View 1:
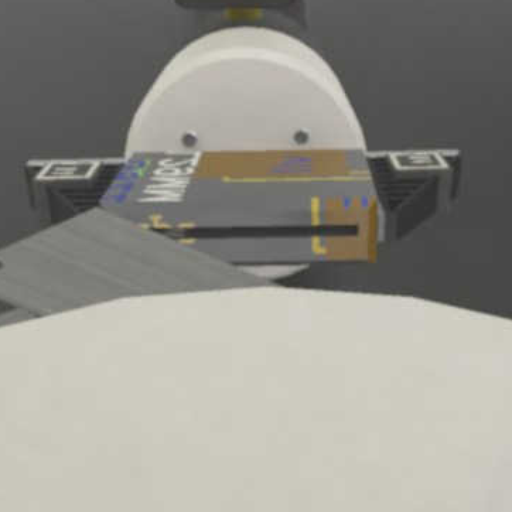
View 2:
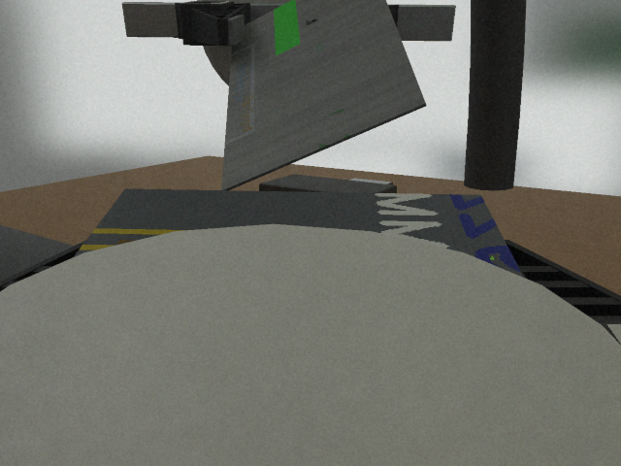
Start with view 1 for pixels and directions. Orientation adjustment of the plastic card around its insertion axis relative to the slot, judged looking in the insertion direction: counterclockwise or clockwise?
counterclockwise

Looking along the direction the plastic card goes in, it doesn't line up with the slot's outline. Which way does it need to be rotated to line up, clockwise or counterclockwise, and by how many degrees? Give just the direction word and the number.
counterclockwise 26

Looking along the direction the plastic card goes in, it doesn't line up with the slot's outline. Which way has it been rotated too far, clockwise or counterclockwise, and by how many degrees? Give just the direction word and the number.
clockwise 26

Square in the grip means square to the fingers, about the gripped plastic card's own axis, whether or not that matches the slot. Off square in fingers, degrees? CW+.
+25°

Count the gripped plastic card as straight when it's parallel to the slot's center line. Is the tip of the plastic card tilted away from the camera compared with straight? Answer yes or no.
yes

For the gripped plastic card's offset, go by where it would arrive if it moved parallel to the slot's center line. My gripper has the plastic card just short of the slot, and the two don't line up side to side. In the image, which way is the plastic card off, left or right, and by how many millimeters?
Left, 4 mm

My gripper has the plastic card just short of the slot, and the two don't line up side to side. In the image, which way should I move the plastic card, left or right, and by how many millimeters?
Right, 4 mm

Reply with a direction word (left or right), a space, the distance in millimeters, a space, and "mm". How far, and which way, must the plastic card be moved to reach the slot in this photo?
right 4 mm

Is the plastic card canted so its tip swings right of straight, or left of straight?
Left

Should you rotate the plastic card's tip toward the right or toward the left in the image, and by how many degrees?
Toward the right, 2°

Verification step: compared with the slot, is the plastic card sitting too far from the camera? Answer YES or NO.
NO

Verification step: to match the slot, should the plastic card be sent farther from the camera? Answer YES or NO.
YES

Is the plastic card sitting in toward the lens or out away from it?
in
